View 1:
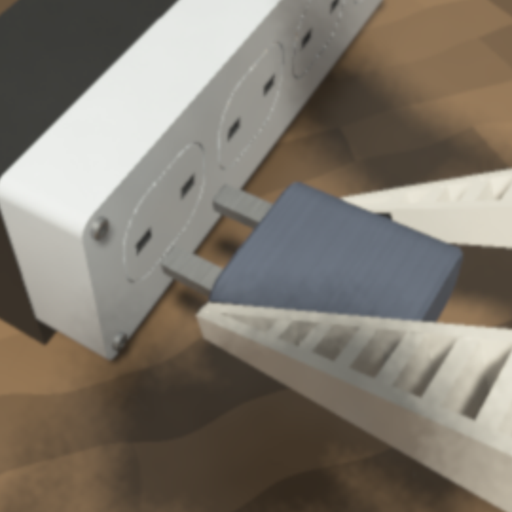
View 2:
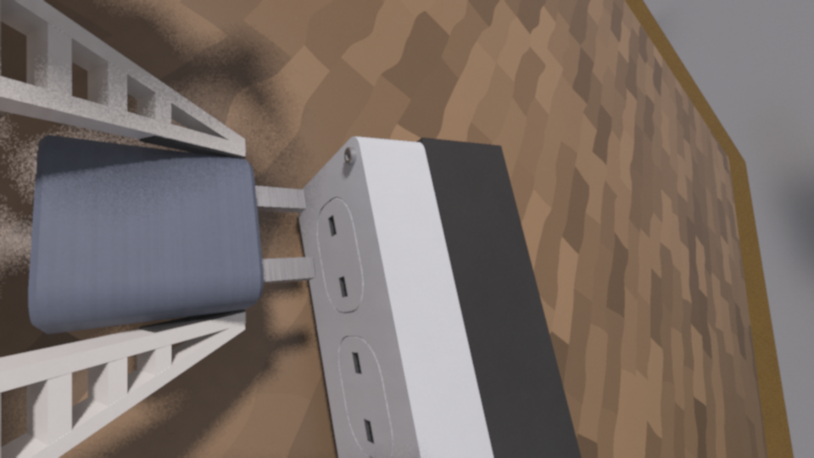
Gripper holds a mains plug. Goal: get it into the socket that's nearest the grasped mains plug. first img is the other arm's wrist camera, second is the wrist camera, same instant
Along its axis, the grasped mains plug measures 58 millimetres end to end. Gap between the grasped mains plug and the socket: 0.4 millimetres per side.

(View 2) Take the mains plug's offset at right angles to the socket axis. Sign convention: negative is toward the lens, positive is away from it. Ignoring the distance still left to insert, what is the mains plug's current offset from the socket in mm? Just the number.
-8
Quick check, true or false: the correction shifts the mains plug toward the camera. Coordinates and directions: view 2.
False
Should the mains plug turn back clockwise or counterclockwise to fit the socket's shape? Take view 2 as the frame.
clockwise
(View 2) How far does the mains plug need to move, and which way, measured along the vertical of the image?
8 mm toward the bottom
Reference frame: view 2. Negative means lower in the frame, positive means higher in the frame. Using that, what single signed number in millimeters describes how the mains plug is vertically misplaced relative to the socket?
+8 mm
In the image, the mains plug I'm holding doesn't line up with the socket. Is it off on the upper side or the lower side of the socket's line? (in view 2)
upper
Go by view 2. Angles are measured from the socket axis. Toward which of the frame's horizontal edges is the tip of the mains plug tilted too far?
Toward the bottom edge
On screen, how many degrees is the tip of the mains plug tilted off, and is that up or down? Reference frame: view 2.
5°, down
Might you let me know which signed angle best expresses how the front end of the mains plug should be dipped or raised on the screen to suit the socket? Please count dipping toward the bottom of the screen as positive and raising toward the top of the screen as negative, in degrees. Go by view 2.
-5°
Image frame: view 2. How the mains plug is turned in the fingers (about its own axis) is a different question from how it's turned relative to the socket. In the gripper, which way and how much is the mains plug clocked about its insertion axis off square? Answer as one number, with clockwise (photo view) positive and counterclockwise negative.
-18°
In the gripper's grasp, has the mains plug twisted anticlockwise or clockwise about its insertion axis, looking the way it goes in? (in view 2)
Anticlockwise
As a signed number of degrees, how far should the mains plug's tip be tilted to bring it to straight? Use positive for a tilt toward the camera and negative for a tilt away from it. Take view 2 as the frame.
+3°
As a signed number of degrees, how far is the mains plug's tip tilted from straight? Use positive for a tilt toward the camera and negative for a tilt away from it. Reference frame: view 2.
-3°
